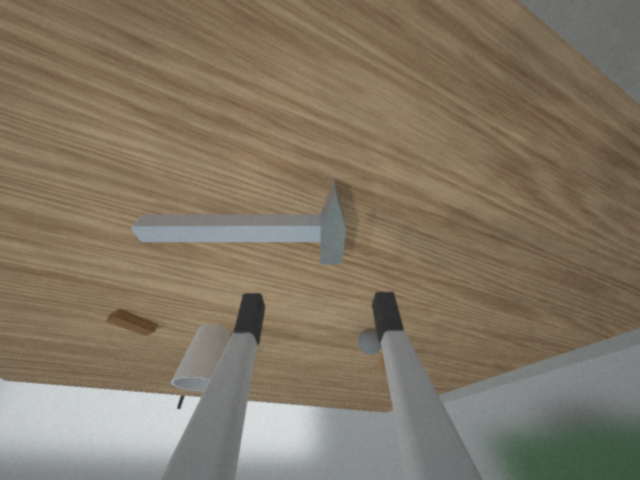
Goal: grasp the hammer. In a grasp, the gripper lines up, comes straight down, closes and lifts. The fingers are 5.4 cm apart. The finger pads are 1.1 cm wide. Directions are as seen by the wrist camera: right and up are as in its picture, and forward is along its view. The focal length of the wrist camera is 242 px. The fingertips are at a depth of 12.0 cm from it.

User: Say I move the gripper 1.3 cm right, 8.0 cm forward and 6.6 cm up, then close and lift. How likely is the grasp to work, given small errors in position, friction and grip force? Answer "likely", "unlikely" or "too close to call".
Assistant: too close to call
